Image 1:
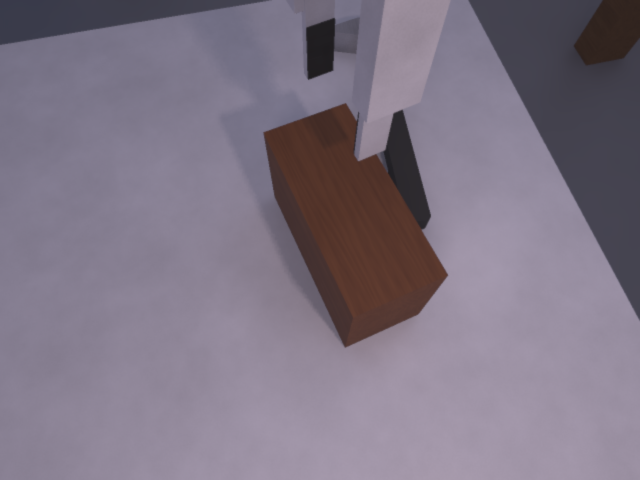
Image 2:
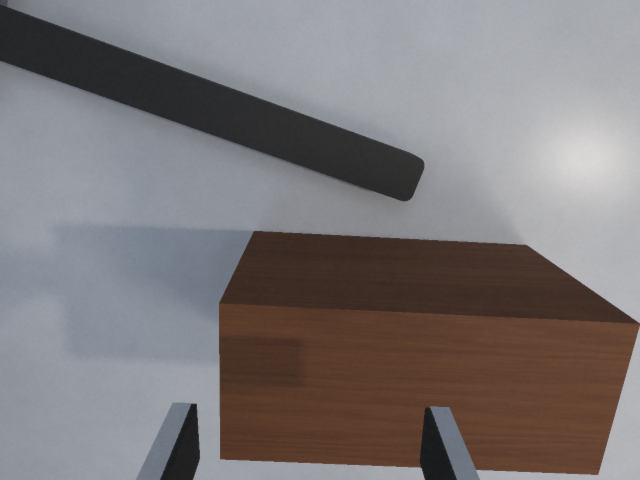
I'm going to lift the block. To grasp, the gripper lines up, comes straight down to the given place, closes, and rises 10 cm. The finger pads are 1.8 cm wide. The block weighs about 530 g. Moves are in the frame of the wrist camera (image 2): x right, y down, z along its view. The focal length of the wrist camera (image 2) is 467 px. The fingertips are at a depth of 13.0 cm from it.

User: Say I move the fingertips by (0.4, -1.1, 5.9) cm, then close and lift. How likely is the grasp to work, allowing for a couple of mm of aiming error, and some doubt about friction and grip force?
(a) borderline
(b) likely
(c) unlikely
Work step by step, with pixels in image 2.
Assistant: Open fingertips: (246, 343) and (399, 345)
Their height above the table: 7.0 cm
Way in: a finger hits the block at (235, 393).
Answer: c

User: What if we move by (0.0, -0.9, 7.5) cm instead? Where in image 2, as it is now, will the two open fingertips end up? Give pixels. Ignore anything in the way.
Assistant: (243, 339) and (384, 341)

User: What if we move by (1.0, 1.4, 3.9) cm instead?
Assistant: (253, 425) and (424, 427)

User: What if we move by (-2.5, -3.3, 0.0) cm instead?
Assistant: (107, 310) and (331, 314)

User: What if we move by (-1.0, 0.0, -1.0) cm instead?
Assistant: (149, 447) and (391, 450)
